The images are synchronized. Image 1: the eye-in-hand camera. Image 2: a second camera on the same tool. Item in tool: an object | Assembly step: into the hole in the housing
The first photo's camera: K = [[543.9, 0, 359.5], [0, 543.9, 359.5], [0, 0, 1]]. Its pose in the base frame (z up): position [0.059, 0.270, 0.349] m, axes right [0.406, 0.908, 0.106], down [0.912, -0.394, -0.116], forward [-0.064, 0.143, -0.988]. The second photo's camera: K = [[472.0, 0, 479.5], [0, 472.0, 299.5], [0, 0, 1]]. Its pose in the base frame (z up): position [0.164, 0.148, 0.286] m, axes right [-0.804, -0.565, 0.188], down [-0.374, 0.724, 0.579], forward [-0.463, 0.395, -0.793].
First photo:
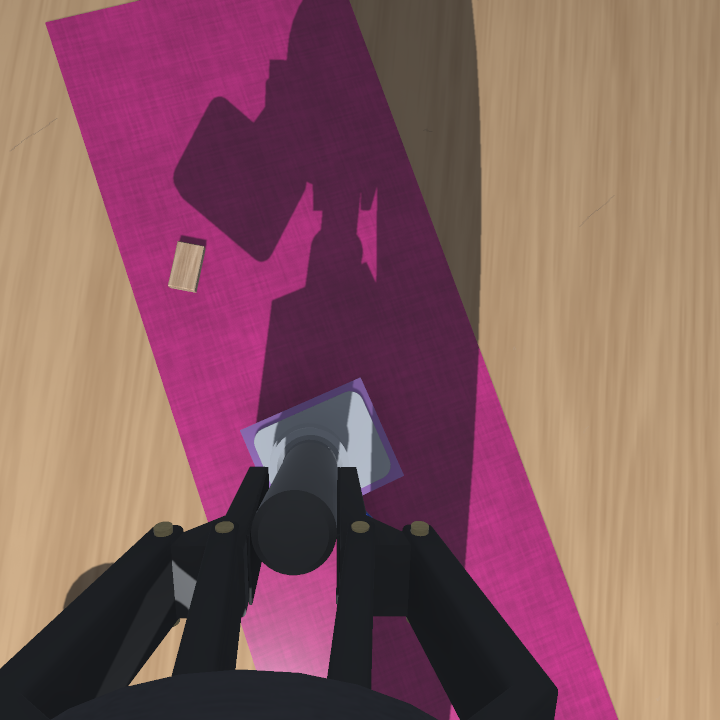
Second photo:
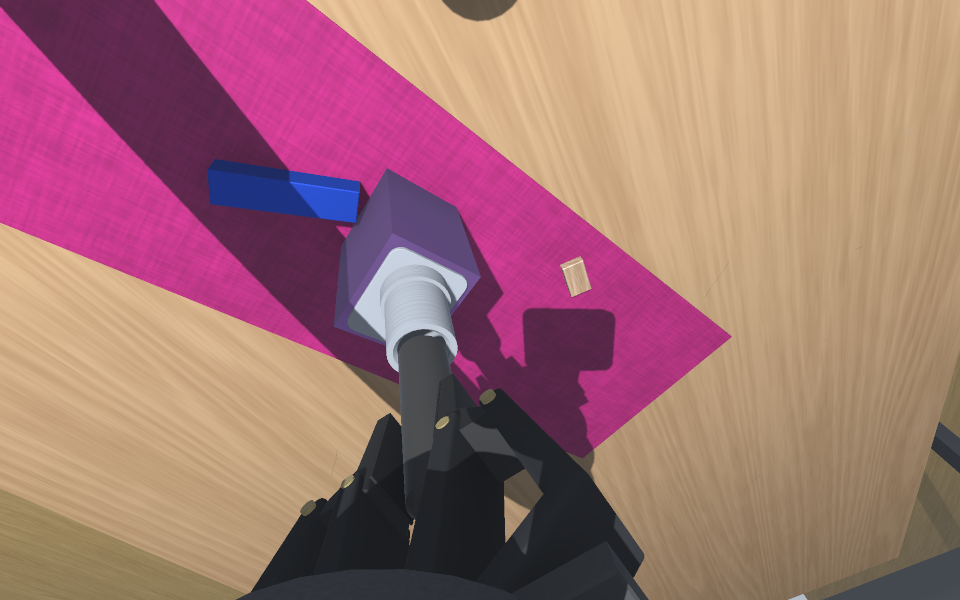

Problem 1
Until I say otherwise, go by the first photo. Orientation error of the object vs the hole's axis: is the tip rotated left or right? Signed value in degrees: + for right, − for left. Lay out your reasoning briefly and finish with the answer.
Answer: Tip at (310, 468)
50 mm back along its center line: (301, 501)
If it were straight, that would be at (312, 481)
The difference has a component of 10.3 px left
At about 3.2 px/mm, that's 10.3 / 3.2 = 3.2 mm
Its rear end leans asin(3.2 / 50) = 4° that way, so its tip points right
Final answer: 4

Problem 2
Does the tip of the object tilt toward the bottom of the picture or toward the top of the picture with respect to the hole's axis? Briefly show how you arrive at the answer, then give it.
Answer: Tip at (310, 468)
50 mm back along its center line: (301, 501)
If it were straight, that would be at (312, 481)
The difference has a component of 19.7 px toward the bottom of the picture
At about 3.25 px/mm, that's 19.7 / 3.25 = 6.1 mm
Its rear end leans asin(6.1 / 50) = 7° that way, so its tip points toward the top of the picture
Final answer: Up
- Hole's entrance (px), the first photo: (310, 467)
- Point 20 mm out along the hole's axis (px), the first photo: (310, 472)
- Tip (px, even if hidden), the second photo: (422, 353)
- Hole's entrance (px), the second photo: (422, 351)
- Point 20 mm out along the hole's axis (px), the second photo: (426, 383)
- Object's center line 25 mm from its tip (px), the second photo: (426, 387)
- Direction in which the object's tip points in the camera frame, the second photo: [-0.18, -0.46, 0.87]
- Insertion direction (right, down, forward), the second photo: [-0.19, -0.58, 0.79]
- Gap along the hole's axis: 1.4 mm
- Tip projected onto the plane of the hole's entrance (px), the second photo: (422, 351)
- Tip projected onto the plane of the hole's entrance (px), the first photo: (310, 468)

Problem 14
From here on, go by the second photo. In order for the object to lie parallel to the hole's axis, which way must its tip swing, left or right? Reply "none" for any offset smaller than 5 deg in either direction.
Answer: none
